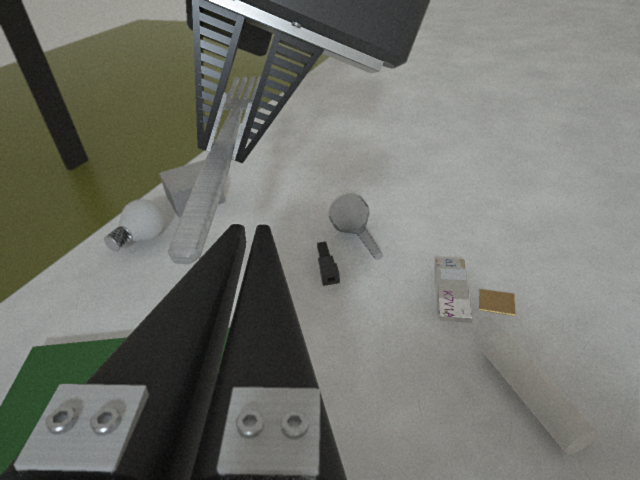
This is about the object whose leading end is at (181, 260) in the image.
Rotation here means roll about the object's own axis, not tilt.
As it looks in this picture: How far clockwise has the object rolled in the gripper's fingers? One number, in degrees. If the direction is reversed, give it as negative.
-24.5
